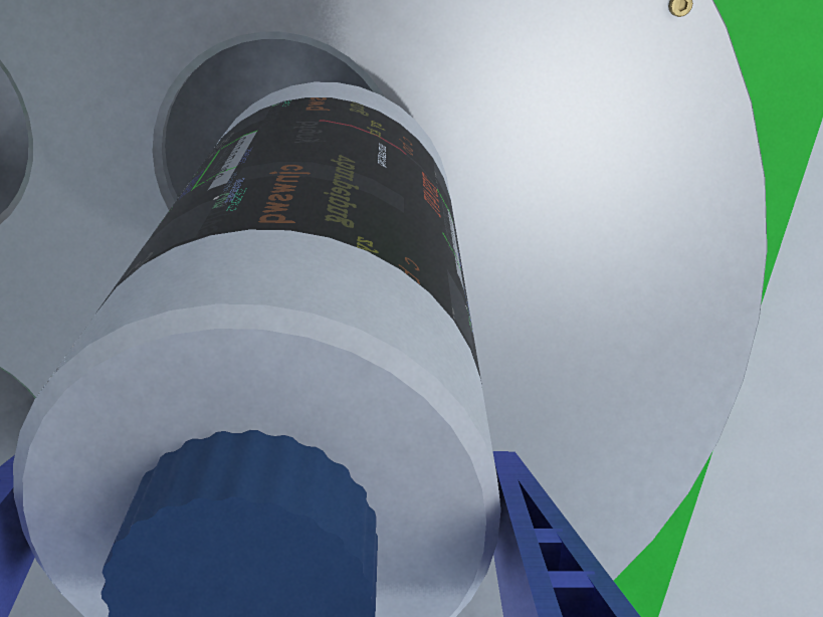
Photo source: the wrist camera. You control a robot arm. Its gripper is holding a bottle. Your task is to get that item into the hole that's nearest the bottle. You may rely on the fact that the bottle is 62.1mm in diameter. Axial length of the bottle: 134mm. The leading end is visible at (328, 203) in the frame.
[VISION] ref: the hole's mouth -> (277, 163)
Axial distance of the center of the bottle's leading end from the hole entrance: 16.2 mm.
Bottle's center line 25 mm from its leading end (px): (320, 240)
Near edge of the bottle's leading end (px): (361, 94)
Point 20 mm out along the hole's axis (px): (269, 183)
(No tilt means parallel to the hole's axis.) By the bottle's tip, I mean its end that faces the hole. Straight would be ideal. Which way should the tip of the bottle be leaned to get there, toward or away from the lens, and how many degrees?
Away from the lens, 3°
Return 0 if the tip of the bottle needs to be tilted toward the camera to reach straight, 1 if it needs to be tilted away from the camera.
1
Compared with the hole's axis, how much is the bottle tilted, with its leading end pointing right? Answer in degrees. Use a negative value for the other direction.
1
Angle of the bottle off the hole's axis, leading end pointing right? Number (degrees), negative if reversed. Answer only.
1
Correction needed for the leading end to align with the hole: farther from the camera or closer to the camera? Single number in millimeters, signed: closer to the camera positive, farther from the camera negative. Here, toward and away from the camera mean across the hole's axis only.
1.7
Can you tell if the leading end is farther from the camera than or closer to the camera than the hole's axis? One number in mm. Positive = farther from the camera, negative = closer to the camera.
1.7
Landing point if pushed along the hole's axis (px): (331, 185)
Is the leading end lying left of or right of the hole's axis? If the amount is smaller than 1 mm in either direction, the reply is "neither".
Right
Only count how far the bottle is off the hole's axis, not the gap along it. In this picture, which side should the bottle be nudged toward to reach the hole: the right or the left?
It should be nudged toward the left.
